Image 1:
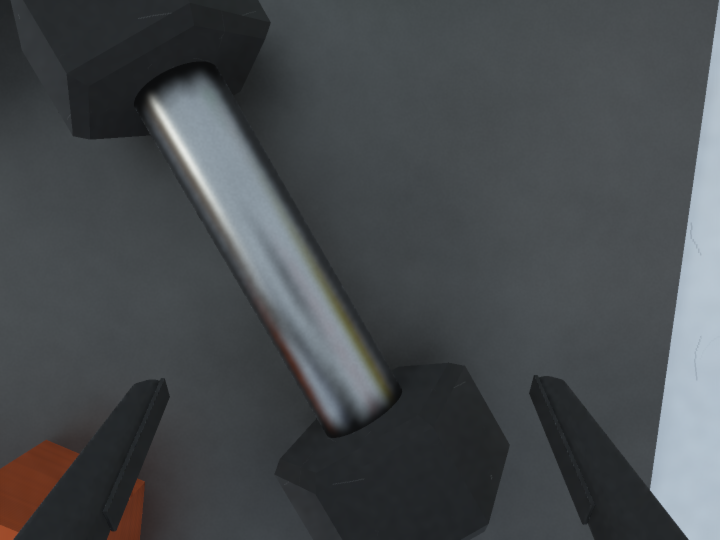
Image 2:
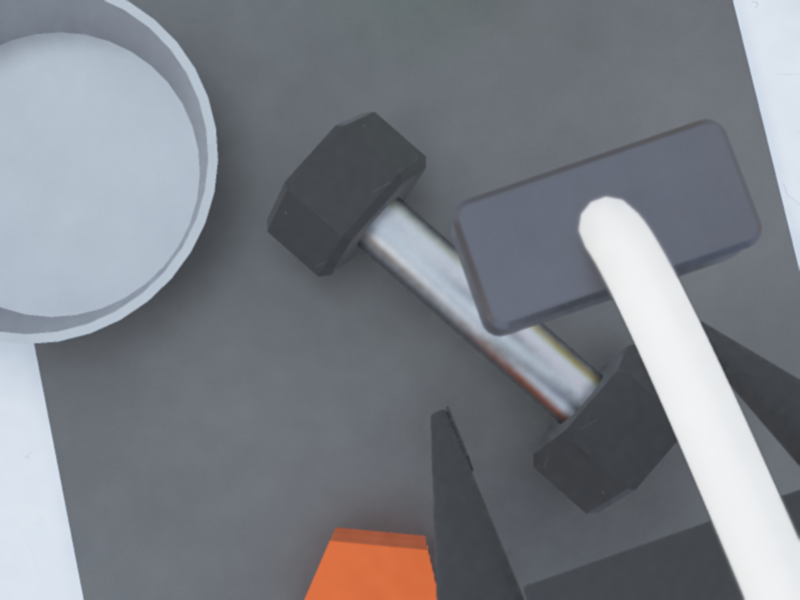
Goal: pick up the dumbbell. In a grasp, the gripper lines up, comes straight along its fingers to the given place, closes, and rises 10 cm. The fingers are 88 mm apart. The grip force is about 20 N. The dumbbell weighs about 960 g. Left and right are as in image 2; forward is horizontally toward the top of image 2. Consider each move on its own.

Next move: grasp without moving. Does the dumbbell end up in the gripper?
No.

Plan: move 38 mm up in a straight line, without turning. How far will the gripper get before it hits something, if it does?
All the way

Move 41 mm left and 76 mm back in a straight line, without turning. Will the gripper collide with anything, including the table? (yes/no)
yes
